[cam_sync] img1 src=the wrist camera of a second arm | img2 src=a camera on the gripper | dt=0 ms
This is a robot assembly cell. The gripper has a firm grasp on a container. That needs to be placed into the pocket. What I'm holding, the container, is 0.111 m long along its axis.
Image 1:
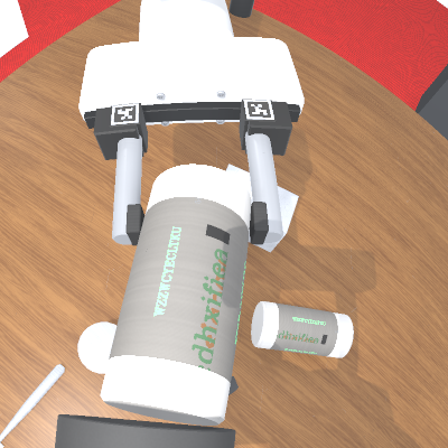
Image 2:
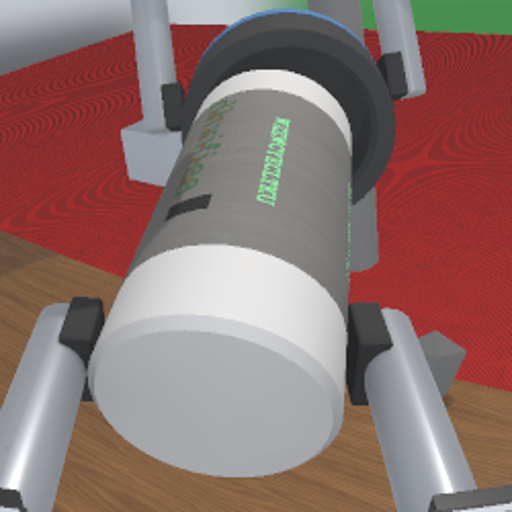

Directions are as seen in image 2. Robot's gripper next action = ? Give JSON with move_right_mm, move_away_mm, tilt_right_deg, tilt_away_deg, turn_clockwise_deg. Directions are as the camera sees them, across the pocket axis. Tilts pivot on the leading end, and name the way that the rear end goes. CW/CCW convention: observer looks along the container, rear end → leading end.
{"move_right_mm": 5.3, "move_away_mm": 0.1, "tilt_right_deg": 7, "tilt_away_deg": -6, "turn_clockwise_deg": 0}
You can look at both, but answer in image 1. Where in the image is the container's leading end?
[160, 414]
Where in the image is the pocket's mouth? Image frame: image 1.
[146, 423]
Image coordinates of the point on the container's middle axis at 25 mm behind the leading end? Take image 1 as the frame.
[172, 355]
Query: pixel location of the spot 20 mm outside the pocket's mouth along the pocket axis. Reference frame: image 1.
[151, 374]
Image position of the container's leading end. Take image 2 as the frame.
[272, 139]
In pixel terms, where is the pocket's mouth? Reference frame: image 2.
[288, 133]
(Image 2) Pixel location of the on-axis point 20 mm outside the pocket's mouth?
[290, 159]
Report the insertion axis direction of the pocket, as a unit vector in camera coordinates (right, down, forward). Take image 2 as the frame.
[0.02, -0.32, 0.95]
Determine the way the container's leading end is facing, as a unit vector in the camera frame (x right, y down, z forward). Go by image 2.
[0.13, -0.41, 0.90]
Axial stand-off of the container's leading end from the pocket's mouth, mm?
4 mm
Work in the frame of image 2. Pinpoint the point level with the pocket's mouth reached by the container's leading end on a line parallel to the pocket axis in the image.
[272, 134]
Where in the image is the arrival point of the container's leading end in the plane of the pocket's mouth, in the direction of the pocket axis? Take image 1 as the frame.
[159, 424]
